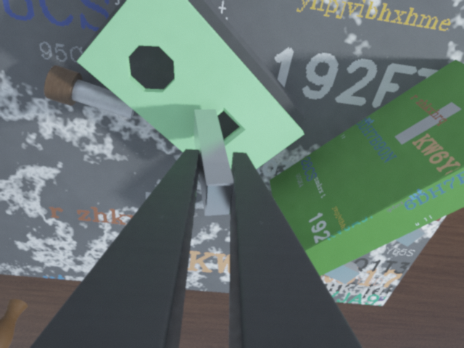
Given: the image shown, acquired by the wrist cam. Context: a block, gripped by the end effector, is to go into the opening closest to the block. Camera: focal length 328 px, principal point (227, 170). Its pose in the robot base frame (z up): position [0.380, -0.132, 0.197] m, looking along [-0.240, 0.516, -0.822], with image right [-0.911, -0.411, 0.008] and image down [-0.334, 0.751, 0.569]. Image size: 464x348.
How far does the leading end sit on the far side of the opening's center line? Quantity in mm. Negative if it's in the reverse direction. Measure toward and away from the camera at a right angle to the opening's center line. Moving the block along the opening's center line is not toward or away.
-7
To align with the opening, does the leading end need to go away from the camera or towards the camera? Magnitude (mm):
Away, 7 mm
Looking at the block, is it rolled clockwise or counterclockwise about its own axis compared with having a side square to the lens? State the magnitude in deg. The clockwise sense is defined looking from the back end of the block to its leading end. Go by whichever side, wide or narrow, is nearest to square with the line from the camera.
Clockwise, 11 degrees
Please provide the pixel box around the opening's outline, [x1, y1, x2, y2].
[194, 111, 241, 152]
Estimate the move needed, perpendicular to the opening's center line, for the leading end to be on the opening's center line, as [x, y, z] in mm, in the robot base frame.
[-9.2, 4.2, 0.0]
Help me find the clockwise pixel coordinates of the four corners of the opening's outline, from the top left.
(194, 136), (223, 111), (241, 129), (212, 152)
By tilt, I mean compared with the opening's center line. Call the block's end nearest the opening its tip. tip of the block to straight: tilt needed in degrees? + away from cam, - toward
+7°
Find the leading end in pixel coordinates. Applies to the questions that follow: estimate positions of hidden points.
(204, 124)
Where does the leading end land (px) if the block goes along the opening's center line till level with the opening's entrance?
(204, 120)
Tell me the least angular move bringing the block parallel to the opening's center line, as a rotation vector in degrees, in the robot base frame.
[4, 11, 0]
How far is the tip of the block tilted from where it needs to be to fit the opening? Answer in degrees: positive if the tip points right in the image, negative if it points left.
-9°
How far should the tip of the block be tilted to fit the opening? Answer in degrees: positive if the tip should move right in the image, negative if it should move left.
+9°
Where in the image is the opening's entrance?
(217, 133)
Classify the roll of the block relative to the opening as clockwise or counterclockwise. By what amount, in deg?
Counterclockwise, 43 degrees
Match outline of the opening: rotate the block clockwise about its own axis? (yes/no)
Yes
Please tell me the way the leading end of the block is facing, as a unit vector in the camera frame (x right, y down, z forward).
[-0.16, -0.67, 0.73]
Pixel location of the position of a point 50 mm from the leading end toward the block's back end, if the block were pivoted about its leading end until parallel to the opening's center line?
(197, 182)
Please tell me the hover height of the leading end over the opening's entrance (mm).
4 mm
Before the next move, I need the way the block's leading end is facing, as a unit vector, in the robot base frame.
[0.20, -0.06, -0.98]
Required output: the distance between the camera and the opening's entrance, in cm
17.9 cm
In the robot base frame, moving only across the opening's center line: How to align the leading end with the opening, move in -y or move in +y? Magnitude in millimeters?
+y, 4 mm
